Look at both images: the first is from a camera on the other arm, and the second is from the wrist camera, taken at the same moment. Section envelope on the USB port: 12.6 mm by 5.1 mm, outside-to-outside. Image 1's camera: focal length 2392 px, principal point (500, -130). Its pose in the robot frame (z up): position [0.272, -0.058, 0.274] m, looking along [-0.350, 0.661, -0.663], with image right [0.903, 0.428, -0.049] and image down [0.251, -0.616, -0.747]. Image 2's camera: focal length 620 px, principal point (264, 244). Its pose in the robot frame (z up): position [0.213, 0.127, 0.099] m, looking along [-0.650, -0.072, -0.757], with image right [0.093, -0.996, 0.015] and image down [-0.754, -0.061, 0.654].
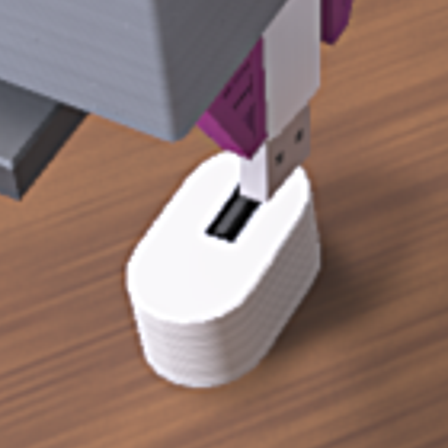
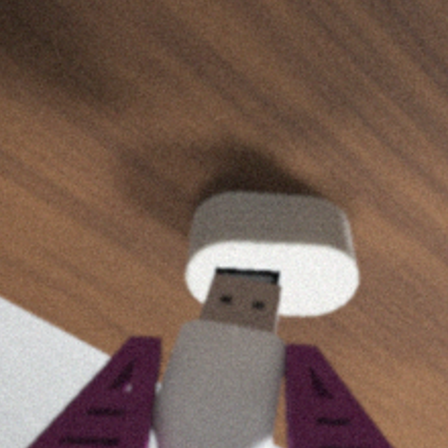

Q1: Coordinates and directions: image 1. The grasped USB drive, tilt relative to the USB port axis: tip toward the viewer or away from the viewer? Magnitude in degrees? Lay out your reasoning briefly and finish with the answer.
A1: Tip at (275, 174)
20 mm back along its center line: (273, 59)
If it were straight, that would be at (258, 74)
The difference has a component of 13.8 px away from the viewer
At about 5.37 px/mm, that's 13.8 / 5.37 = 2.6 mm
Its back end leans asin(2.6 / 20) = 7° that way, so its tip points toward the viewer
Answer: 7° toward
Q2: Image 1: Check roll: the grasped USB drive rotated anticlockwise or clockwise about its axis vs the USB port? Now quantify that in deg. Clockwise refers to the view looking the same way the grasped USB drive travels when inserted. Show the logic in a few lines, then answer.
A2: Across its tip, its midline runs from (261, 169) to (289, 179)
Matched to the USB port, that would run from (261, 169) to (289, 179)
So it's rolled about 0°
Answer: 0°
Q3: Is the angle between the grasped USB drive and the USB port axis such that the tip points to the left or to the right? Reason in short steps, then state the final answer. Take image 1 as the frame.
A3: Tip at (275, 174)
20 mm back along its center line: (273, 59)
If it were straight, that would be at (258, 74)
The difference has a component of 16.8 px to the right
At about 7.55 px/mm, that's 16.8 / 7.55 = 2.2 mm
Its back end leans asin(2.2 / 20) = 6° that way, so its tip points to the left
Answer: Left
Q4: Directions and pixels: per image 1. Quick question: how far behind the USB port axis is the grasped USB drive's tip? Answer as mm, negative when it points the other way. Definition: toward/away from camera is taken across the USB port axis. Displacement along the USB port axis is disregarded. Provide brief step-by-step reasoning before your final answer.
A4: Image 1: tip at (275, 174), USB port at (240, 207)
Image 2: tip at (247, 288), USB port at (247, 277)
Let g be the gap along the axis, d the offset away from image 1's camera, and s the offset to the right in image 1
s ≈ 5.6 mm
In image 1 it looks 3.5 mm out along the axis: 0.66 g + 0.75 d - 0.01 s = 3.5
In image 2 it looks 0.0 mm across the axis (right is positive): -0.84 d - 0.55 s = 0.0
Solving: g = 9.6 mm, d = -3.7 mm
Answer: -3.7
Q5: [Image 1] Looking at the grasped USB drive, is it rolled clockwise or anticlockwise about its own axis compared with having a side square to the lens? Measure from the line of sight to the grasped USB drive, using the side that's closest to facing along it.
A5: Clockwise
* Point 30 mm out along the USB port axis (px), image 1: (213, 60)
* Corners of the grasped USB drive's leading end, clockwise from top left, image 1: (283, 145), (311, 154), (267, 205), (239, 194)
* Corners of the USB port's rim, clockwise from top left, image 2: (214, 265), (282, 269), (279, 289), (213, 285)
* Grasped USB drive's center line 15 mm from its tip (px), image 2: (229, 356)
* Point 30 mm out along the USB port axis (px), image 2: (245, 415)
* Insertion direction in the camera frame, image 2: [-0.01, -0.65, 0.76]
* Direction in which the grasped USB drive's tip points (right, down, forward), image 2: [0.15, -0.63, 0.76]
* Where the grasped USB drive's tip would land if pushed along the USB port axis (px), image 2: (247, 250)
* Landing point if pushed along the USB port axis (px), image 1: (283, 219)
